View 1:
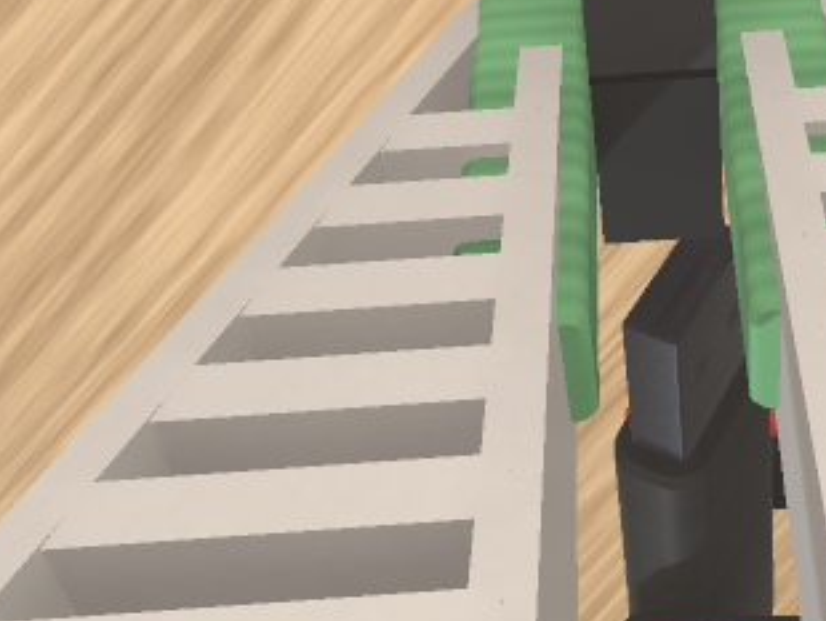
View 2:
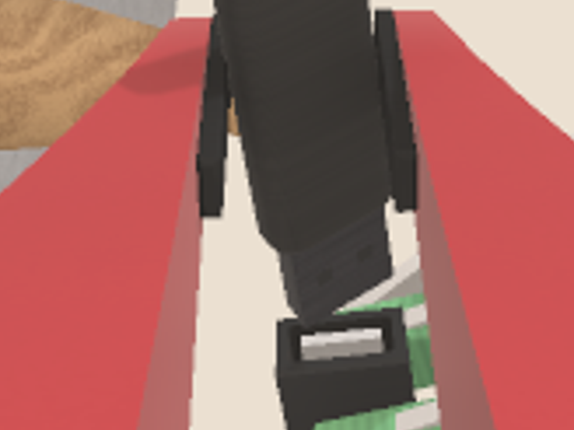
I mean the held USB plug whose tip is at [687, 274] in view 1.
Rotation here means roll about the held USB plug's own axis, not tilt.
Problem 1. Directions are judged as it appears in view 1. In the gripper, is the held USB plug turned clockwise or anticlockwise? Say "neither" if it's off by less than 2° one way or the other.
clockwise
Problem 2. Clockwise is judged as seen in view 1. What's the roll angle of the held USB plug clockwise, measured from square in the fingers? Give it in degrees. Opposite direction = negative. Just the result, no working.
29
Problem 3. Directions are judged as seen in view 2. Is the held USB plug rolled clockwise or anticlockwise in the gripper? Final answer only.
anticlockwise
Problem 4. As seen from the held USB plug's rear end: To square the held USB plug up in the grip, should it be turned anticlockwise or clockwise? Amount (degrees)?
29° clockwise
